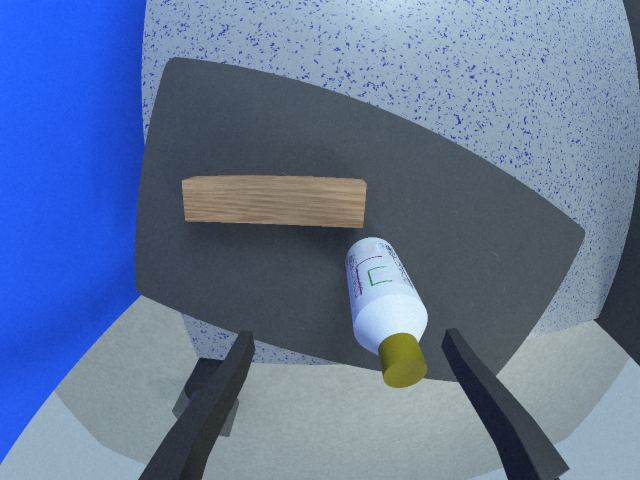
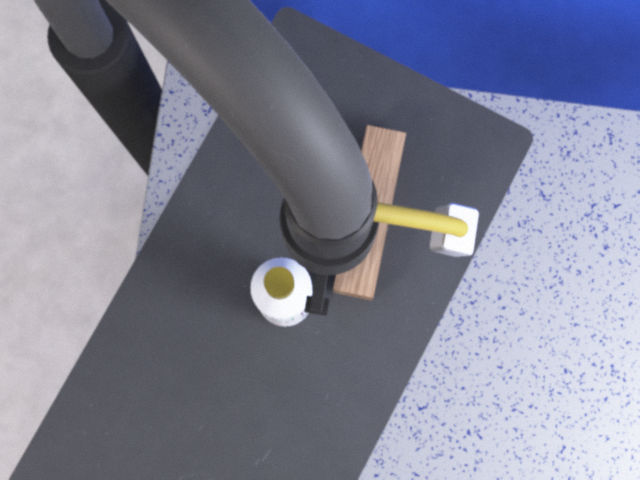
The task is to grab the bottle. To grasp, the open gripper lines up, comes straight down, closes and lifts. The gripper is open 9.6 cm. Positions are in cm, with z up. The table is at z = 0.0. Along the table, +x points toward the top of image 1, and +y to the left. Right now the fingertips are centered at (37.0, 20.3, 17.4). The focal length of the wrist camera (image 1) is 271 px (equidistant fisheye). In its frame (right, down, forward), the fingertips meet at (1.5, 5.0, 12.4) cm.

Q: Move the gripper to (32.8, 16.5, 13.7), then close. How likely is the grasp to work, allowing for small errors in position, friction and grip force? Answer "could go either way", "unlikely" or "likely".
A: likely

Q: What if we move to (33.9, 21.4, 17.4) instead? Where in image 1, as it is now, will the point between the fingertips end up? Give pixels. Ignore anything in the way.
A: (328, 383)

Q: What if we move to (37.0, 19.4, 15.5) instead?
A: (365, 319)

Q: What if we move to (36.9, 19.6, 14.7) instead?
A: (361, 314)

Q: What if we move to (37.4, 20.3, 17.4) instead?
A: (351, 338)

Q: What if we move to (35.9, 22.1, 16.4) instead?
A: (316, 346)

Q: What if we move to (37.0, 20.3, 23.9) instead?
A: (362, 472)

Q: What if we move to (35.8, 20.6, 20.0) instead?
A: (346, 401)

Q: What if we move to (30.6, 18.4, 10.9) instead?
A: (365, 346)
